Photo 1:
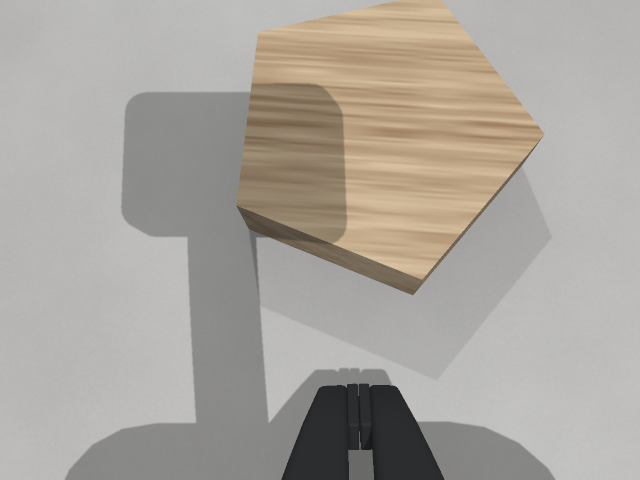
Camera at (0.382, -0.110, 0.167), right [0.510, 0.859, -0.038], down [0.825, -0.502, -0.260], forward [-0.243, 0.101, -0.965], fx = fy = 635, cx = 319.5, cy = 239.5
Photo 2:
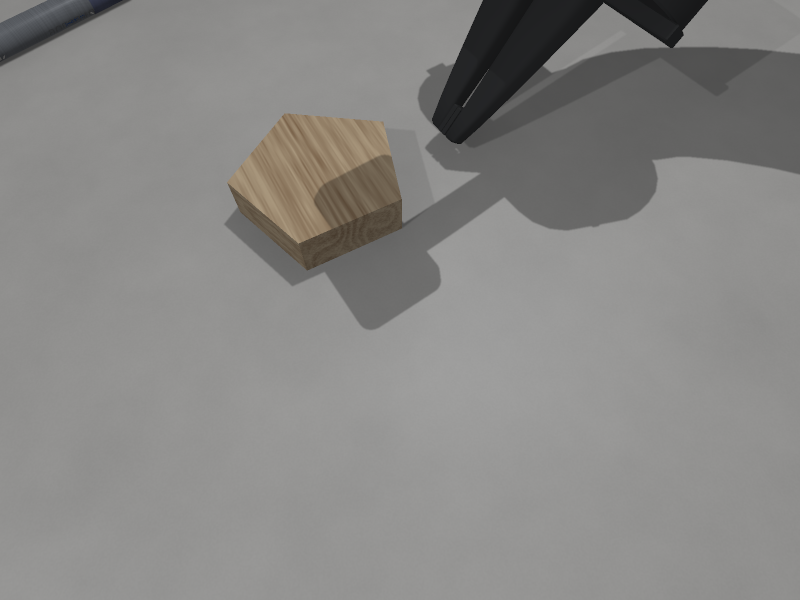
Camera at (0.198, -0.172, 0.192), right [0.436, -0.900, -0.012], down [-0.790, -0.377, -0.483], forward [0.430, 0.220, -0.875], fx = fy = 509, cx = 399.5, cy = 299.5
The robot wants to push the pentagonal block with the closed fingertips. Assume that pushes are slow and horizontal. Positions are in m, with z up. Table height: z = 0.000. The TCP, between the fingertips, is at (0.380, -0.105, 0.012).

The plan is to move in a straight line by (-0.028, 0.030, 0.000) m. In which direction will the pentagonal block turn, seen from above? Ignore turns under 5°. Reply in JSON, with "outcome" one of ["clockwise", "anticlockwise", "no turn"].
{"outcome": "anticlockwise"}
